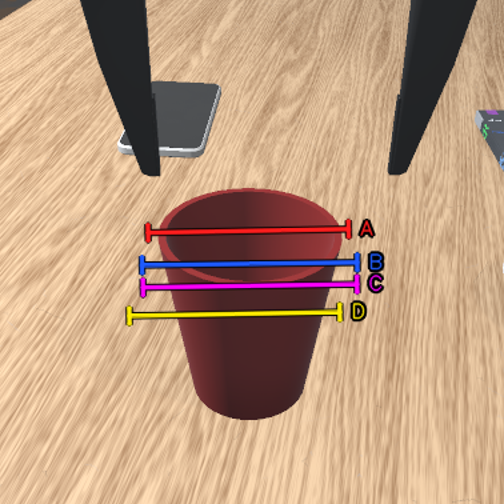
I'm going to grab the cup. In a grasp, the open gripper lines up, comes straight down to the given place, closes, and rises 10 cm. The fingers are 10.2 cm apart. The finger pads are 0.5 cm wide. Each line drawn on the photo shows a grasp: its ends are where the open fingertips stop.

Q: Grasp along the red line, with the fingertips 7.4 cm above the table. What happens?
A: It slips out as the fingers close.
